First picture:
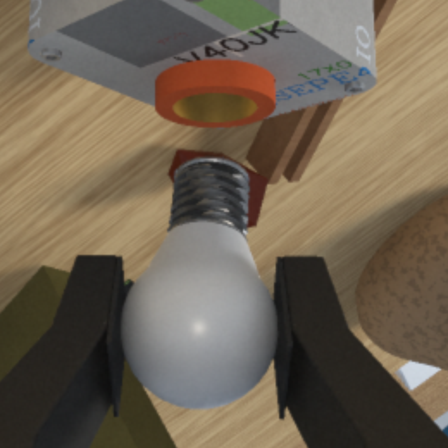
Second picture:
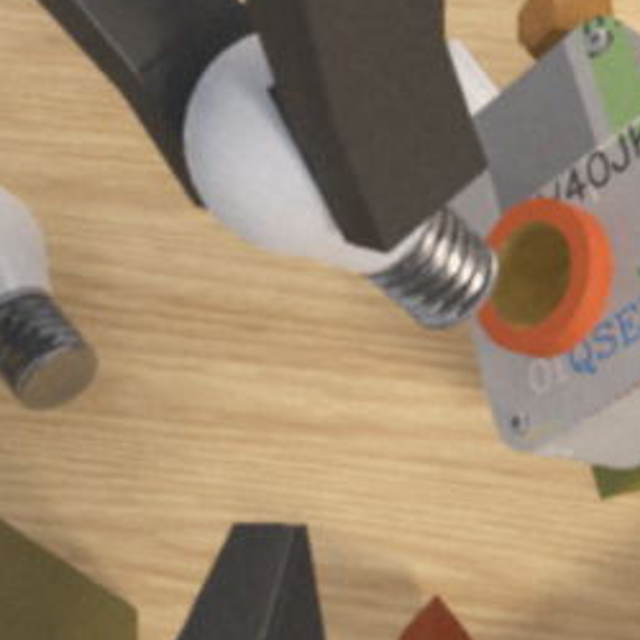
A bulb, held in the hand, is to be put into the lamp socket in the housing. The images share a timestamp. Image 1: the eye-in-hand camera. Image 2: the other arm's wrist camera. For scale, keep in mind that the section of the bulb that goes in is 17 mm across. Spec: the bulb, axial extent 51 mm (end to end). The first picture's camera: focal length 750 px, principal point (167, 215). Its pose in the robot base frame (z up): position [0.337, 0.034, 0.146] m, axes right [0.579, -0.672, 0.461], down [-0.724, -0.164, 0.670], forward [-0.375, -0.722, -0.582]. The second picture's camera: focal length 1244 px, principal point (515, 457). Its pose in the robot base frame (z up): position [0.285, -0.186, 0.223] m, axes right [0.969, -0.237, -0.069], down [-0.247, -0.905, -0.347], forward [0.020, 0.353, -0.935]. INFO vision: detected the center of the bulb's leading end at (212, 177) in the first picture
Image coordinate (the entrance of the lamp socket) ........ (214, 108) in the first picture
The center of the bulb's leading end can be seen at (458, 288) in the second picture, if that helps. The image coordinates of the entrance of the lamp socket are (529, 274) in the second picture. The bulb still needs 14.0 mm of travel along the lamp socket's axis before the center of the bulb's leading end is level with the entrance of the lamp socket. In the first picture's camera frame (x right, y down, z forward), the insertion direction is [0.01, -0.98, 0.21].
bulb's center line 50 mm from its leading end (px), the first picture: (192, 396)
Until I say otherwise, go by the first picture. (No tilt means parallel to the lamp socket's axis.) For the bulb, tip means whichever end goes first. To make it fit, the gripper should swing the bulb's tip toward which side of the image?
Left
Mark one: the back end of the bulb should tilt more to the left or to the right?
right
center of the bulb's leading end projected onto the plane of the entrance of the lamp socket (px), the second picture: (518, 306)
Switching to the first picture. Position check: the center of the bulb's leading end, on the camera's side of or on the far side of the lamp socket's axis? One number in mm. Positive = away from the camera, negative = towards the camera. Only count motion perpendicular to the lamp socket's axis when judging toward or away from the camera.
5.5
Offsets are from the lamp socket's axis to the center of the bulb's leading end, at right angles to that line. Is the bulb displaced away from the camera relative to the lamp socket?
Yes
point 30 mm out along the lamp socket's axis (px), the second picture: (394, 230)
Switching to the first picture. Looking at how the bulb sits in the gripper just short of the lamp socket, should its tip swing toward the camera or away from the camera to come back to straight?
Its tip should swing 21° toward the camera.
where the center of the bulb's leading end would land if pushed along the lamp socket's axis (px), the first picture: (212, 117)
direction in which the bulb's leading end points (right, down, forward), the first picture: [0.10, -0.84, 0.54]
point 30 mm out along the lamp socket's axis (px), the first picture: (214, 244)
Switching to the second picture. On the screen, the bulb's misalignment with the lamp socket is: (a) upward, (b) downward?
(b) downward
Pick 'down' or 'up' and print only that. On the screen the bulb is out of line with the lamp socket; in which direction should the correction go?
up
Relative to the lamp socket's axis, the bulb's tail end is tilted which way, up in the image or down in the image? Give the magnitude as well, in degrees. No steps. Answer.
up, 21°
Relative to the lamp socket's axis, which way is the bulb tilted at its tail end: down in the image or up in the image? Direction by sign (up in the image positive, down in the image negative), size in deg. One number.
21
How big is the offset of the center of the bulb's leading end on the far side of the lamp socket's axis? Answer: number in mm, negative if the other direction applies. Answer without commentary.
0.2
